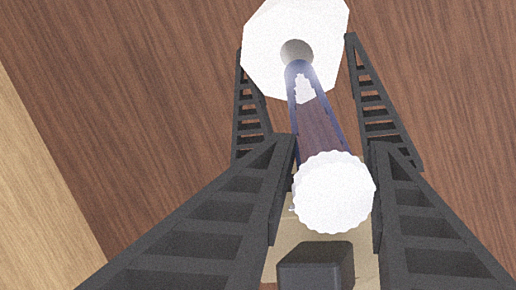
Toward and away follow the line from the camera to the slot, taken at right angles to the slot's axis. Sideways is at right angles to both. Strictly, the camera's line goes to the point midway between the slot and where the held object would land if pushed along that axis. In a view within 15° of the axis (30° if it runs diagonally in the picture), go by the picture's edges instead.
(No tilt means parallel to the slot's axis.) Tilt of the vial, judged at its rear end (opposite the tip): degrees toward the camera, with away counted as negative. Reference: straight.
14°
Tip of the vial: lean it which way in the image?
Right
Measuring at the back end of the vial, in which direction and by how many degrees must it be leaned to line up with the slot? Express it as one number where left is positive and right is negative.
+8°
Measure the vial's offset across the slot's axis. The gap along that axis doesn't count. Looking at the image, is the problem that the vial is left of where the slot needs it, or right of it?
It's right of it.
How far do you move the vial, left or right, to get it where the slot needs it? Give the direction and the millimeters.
4 mm left
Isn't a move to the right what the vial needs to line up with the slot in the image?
No
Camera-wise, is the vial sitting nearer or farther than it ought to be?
farther
